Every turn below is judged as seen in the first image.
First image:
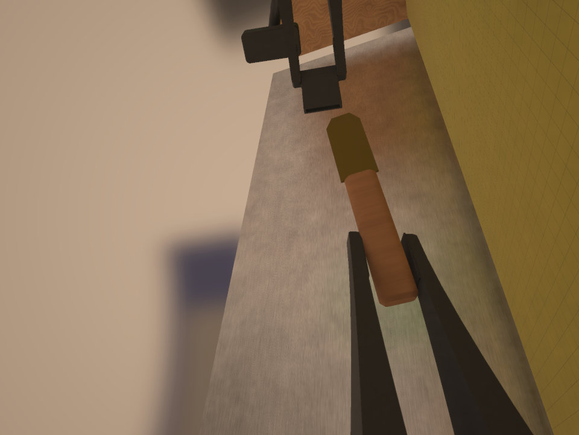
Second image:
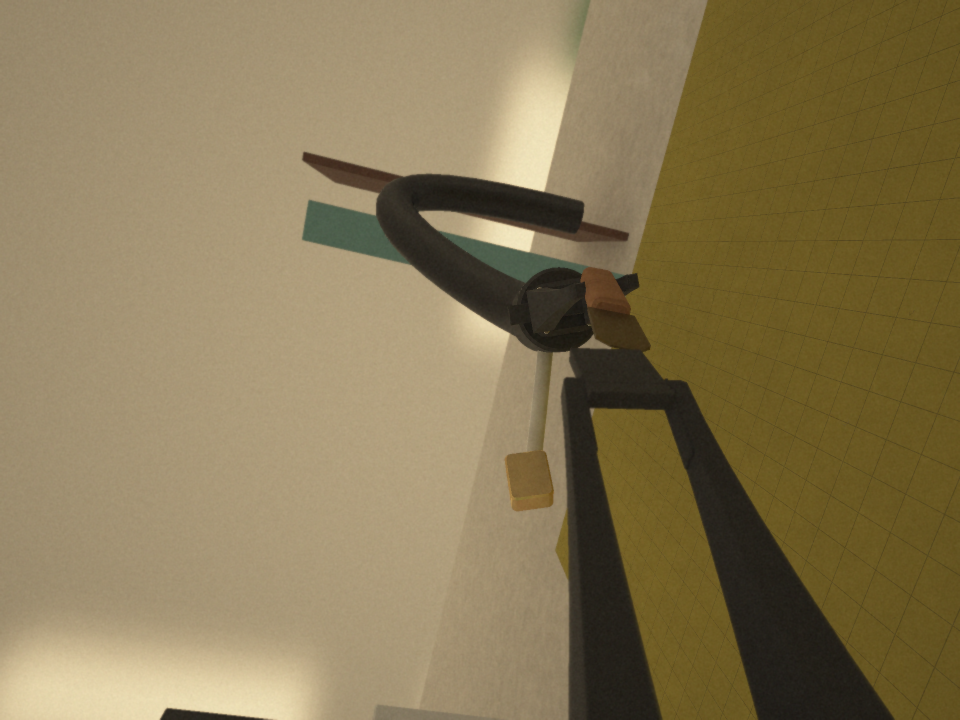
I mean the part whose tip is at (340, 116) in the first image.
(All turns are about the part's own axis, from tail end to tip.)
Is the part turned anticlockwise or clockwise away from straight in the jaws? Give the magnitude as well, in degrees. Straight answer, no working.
19° anticlockwise
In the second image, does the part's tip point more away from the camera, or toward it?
toward
